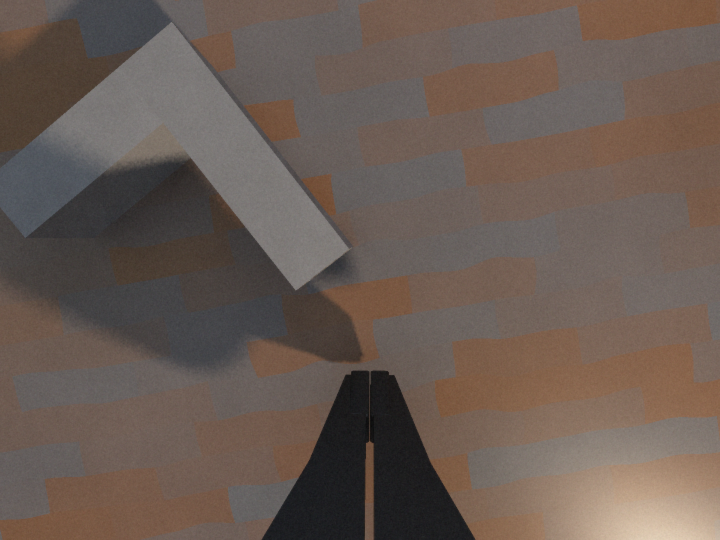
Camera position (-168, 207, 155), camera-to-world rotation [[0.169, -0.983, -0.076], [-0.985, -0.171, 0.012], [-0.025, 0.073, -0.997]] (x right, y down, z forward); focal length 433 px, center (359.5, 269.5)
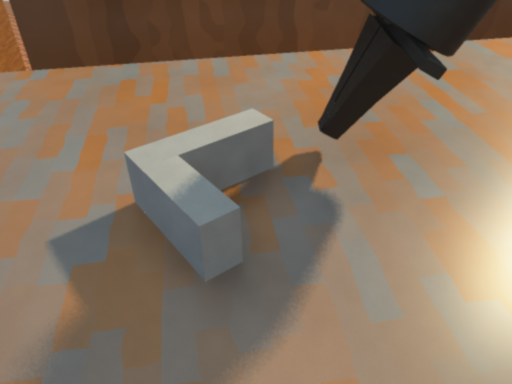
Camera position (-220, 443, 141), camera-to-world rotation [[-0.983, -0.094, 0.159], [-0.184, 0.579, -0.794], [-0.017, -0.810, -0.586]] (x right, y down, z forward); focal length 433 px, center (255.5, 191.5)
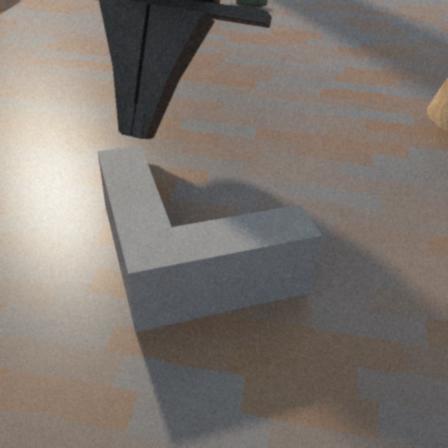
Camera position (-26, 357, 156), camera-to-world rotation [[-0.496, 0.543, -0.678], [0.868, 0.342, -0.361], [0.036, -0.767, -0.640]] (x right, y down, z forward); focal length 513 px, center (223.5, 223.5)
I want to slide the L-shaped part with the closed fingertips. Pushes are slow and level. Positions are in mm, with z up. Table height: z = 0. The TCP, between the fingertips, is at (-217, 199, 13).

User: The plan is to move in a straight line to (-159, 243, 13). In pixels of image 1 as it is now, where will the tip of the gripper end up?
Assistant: (266, 189)

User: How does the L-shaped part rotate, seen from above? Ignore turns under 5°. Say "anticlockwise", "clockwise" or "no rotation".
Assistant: anticlockwise

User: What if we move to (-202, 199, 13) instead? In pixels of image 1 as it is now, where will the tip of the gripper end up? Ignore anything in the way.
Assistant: (377, 340)

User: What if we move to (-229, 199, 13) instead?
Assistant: (363, 417)

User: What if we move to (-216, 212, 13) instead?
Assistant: (331, 374)

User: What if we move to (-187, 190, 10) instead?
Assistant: (409, 301)

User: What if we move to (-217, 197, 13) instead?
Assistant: (376, 385)
